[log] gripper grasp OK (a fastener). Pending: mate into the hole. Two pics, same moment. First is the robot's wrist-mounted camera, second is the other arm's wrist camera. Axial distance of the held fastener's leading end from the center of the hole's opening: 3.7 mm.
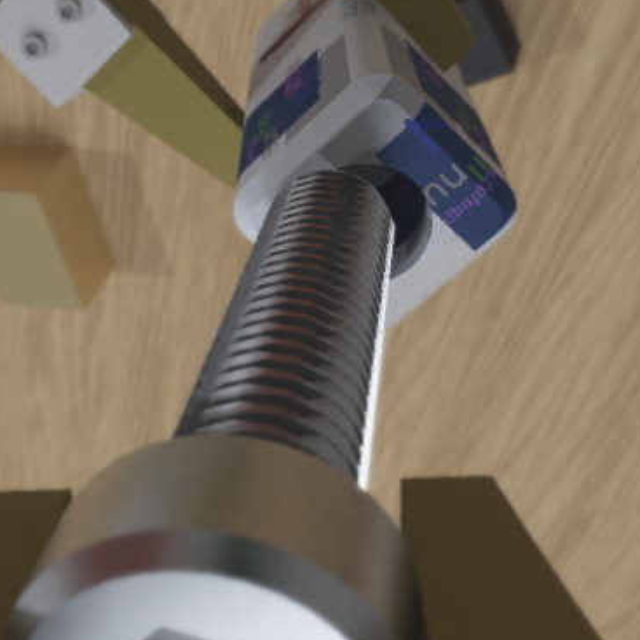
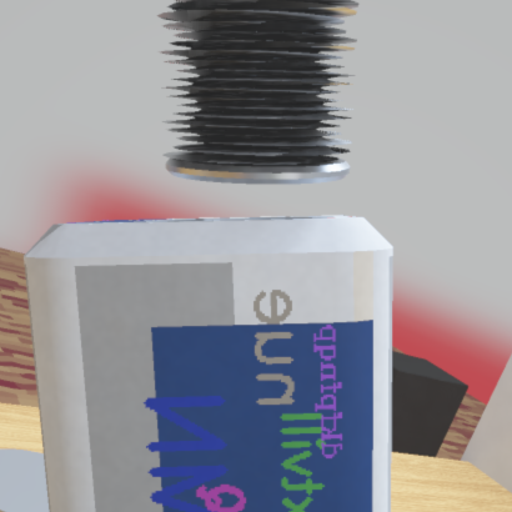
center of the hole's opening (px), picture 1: (364, 226)
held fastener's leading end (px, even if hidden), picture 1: (330, 227)
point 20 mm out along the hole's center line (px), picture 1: (375, 305)
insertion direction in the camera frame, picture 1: [-0.03, -0.46, 0.89]
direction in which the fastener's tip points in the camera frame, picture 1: [0.10, -0.39, 0.91]
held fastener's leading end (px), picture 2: (258, 174)
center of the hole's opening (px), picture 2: (238, 218)
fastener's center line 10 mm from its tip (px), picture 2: (259, 44)
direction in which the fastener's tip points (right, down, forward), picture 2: [-0.02, 0.93, 0.35]
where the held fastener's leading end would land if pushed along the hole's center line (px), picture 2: (259, 219)
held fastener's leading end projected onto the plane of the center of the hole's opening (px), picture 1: (329, 214)
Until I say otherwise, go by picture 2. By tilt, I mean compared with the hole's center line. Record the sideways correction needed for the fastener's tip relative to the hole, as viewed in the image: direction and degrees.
Right, 2°
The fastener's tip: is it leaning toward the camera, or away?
away
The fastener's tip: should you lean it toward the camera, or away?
toward
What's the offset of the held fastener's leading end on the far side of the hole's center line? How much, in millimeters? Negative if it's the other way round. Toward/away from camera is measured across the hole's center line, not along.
-4.4
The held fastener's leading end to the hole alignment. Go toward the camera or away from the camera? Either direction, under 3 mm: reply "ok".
away
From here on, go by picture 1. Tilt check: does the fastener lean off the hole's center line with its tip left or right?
right
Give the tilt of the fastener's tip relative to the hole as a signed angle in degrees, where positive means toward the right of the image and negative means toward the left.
+7°
